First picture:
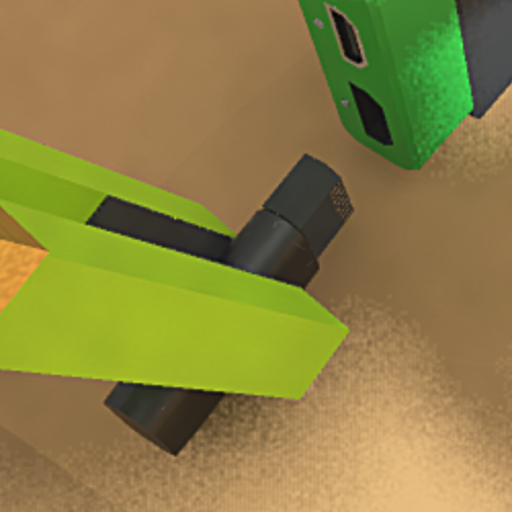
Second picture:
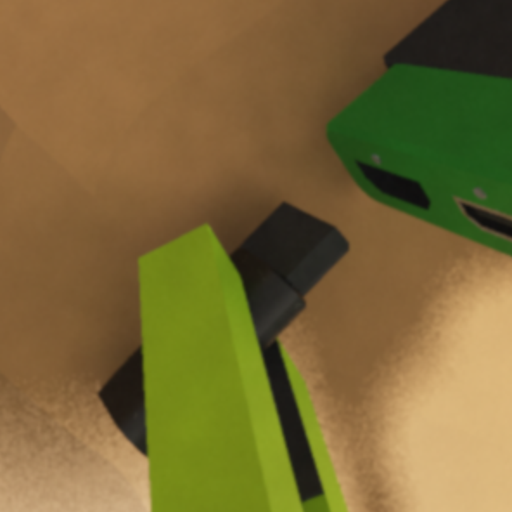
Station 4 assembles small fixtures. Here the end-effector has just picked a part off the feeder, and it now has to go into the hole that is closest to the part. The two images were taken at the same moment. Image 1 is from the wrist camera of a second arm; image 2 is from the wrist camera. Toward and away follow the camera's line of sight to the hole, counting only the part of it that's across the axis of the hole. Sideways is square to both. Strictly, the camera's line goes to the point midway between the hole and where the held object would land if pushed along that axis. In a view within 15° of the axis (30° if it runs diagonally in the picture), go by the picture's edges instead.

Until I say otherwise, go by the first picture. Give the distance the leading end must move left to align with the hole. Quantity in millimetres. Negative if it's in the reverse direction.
3.3
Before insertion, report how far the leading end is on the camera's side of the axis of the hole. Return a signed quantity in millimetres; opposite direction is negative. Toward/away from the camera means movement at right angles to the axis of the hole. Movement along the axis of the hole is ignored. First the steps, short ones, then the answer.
The first picture: leading end at [332, 185], hole at [372, 117]
The second picture: leading end at [319, 225], hole at [394, 185]
Let g be the gap along the axis, d the offset away from the first picture's camera, and s the offset to the right in the first picture
s ≈ 3.3 mm
In the first picture it looks 14.9 mm out along the axis: 0.94 g + 0.34 d = 14.9
In the second picture it looks -3.5 mm across the axis (down is positive): -0.91 d + 0.42 s = -3.5
Solving: g = 13.9 mm, d = 5.4 mm
=> -5.4
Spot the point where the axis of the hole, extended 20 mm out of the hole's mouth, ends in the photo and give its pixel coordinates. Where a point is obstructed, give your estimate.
[302, 192]
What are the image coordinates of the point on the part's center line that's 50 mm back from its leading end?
[154, 412]
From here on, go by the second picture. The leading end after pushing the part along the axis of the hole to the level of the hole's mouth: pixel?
[373, 178]
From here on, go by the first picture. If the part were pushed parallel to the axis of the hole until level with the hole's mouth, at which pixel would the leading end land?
[378, 135]
